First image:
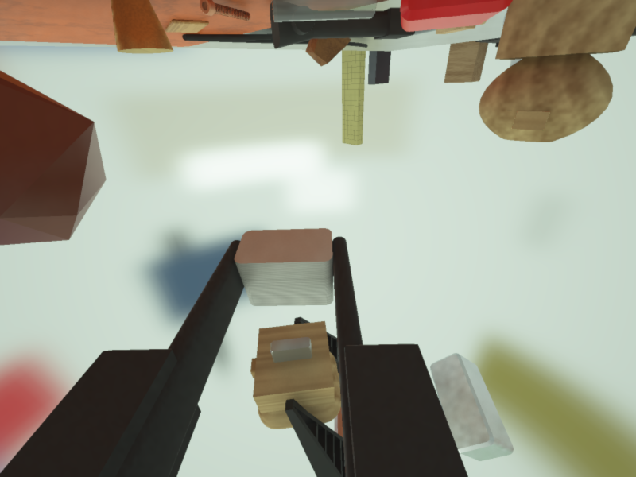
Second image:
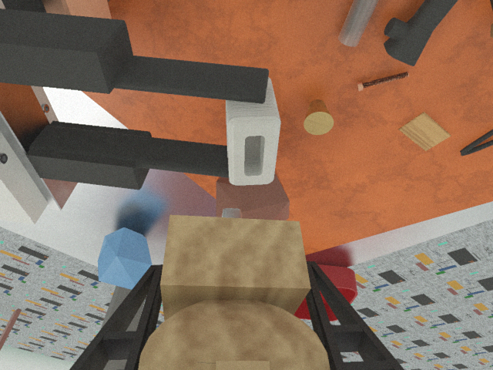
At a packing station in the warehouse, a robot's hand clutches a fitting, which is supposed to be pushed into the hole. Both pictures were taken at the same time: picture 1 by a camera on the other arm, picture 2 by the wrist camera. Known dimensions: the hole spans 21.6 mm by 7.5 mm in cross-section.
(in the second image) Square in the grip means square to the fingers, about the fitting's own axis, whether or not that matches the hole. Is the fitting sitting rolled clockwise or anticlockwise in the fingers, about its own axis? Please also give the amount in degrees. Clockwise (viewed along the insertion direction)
6.7° clockwise
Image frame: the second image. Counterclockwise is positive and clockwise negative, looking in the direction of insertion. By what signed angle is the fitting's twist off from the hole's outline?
-6.7°
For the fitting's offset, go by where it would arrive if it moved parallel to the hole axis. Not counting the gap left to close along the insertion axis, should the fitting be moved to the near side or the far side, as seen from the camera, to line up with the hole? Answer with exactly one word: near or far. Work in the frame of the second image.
near
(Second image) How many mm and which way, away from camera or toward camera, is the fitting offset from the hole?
3.1 mm away from the camera.
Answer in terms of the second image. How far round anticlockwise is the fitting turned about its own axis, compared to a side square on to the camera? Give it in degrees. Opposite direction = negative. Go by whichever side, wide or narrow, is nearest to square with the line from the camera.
-5.9
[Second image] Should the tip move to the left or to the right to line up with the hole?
Right
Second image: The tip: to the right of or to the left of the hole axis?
Left
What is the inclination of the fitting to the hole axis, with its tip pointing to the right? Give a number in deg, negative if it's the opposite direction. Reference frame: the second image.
2.3
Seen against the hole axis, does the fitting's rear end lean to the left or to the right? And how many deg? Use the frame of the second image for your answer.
2.3° left
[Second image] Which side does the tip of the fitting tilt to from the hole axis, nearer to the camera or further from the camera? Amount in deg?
0.2° further
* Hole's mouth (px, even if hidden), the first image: [293, 290]
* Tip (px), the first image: [290, 344]
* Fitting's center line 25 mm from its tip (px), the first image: [295, 368]
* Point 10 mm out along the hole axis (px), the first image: [296, 303]
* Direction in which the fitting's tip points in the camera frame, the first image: [-0.05, -0.78, -0.62]
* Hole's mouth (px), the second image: [254, 157]
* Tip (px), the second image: [229, 225]
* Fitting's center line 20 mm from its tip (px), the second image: [229, 280]
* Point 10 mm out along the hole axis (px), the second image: [256, 176]
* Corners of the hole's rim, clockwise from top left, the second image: [244, 136], [265, 135], [262, 175], [244, 176]
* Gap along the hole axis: 28.3 mm
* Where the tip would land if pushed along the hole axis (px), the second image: [225, 165]
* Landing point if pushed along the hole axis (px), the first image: [282, 310]
